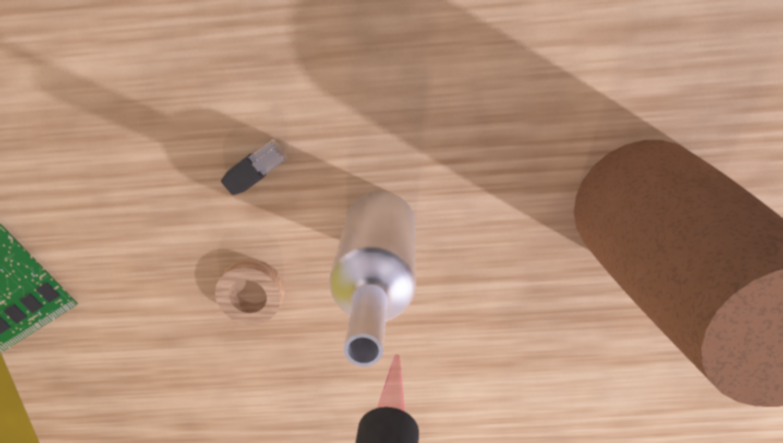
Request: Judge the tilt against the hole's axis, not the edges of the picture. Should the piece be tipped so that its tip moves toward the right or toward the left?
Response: Its tip should move toward the left.

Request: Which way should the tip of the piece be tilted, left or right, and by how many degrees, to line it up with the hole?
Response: Left, 2 degrees

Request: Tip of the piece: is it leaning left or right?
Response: Right.

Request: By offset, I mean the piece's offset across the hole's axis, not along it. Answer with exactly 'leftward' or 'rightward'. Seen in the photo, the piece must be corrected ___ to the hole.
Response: leftward

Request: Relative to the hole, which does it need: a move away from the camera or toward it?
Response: away

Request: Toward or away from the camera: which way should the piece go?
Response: Away from the camera
